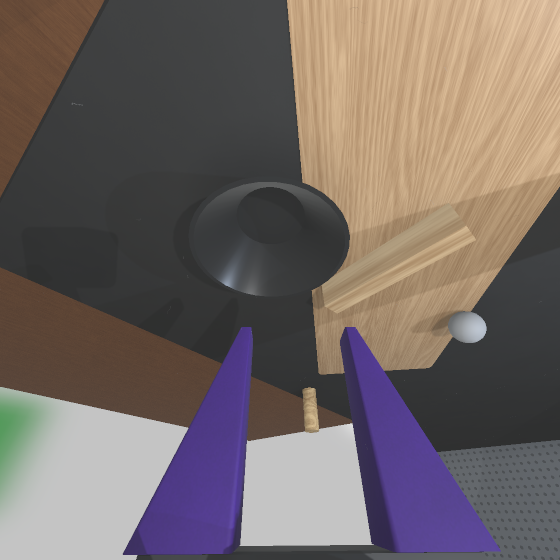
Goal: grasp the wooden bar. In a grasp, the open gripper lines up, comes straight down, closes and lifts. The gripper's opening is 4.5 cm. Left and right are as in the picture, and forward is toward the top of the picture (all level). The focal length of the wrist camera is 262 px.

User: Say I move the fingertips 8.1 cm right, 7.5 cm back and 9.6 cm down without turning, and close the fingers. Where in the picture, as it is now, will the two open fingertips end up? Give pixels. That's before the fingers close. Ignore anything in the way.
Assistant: (350, 284) and (397, 284)

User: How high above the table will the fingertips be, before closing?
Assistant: 3.4 cm

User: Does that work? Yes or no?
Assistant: No
